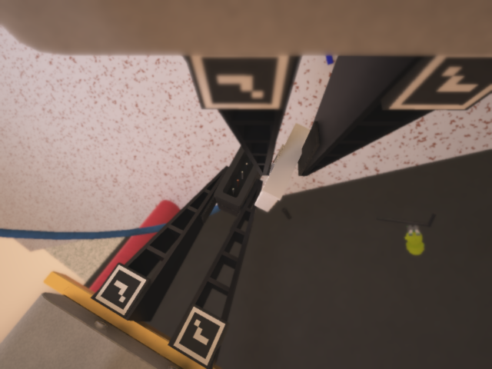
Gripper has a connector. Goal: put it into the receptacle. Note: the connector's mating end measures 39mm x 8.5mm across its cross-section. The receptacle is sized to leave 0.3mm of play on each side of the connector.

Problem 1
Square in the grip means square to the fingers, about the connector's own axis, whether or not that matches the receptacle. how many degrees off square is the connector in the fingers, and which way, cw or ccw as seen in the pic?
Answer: 25° cw
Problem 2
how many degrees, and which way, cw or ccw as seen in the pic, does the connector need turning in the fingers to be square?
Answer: 25° ccw
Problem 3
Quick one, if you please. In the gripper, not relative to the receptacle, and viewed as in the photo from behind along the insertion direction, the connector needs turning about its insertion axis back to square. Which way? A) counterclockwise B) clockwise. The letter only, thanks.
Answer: A
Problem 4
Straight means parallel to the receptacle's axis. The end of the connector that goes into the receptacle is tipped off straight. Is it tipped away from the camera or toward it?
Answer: away
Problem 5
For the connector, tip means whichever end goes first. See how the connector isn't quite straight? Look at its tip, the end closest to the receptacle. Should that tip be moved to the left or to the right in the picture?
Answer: Right
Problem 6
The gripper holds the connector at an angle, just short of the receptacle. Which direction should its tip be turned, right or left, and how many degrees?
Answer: Right, 8 degrees
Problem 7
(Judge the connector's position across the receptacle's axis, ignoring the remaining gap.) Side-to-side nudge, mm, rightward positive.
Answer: -18.4 mm
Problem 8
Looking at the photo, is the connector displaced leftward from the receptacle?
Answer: No
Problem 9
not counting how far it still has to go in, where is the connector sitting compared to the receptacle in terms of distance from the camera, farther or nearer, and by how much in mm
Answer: nearer, 7.0 mm
